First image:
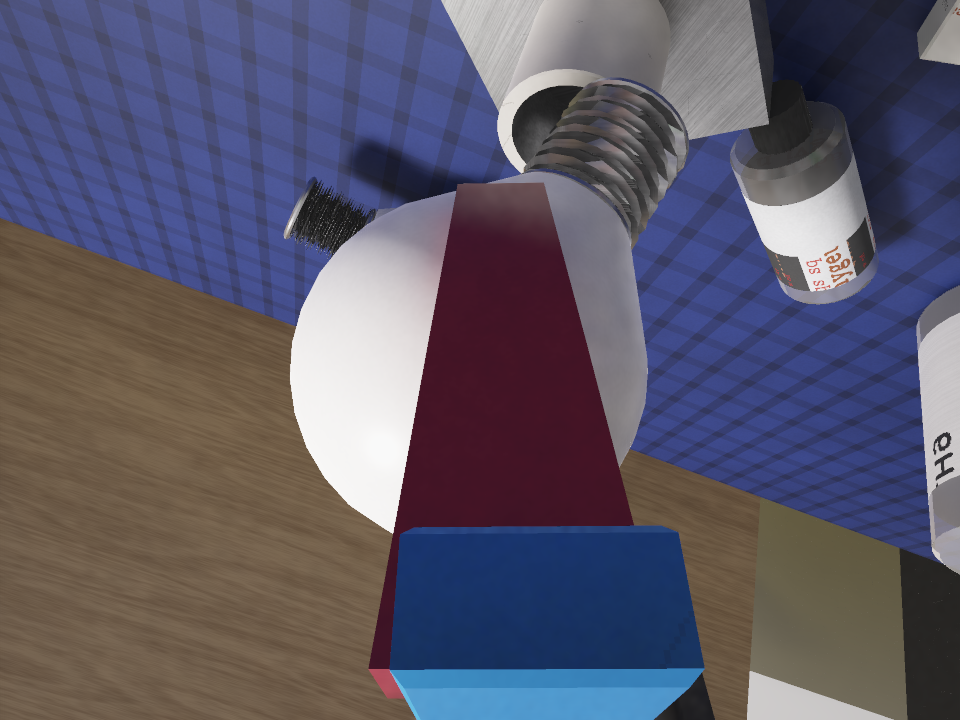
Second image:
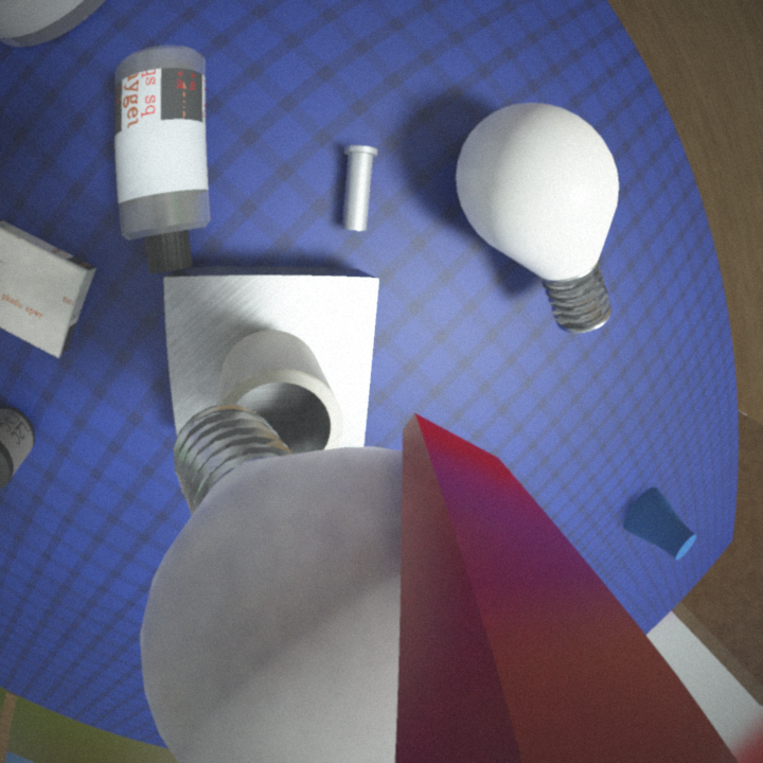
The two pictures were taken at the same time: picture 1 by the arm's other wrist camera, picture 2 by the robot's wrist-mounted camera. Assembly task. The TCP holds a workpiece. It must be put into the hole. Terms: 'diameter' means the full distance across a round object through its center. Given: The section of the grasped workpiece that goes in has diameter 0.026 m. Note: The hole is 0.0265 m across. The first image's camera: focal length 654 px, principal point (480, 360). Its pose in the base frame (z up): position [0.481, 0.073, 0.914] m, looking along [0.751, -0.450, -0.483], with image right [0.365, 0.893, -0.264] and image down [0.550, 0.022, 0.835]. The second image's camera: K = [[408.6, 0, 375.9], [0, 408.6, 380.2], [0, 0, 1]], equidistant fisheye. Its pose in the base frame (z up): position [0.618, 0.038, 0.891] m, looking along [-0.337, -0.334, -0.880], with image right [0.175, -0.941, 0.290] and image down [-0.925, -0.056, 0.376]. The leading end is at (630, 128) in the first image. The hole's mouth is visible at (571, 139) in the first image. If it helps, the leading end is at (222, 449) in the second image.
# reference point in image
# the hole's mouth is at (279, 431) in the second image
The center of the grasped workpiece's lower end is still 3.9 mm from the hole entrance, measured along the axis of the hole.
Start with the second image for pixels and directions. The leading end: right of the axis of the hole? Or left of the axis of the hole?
left
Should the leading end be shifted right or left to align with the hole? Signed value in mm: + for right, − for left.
+14
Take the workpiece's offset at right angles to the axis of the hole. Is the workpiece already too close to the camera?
No
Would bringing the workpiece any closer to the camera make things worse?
No
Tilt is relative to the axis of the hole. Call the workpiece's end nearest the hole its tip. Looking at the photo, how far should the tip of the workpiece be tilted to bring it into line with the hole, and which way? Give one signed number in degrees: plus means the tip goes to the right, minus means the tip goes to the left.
19°
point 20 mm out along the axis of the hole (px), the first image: (551, 206)
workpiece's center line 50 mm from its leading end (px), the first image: (500, 324)
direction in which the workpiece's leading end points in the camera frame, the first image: [0.53, -0.80, 0.30]
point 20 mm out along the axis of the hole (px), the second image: (288, 477)
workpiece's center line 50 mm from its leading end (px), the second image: (323, 604)
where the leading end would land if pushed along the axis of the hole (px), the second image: (223, 441)
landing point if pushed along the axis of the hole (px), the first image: (633, 115)
